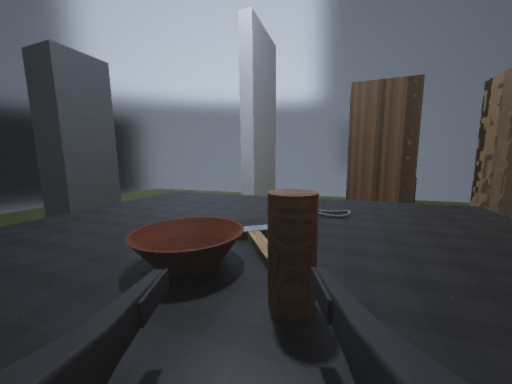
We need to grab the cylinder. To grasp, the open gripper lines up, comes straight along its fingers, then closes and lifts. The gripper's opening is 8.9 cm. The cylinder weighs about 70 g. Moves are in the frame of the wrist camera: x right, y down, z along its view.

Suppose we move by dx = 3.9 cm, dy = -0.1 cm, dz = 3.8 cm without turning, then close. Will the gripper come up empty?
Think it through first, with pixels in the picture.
Open fingertips: [236, 259] and [348, 258]
Their height above the table: 4.2 cm
Way in: clear.
The fingers overlap it by 1.5 cm from their tips.
Width at the pads: 3.7 cm
Once gripped, the pads press on it about 15° from head-on.
Weight: about 70 g
Center of mass: [292, 250]
The pads can hold that.
Answer: No.
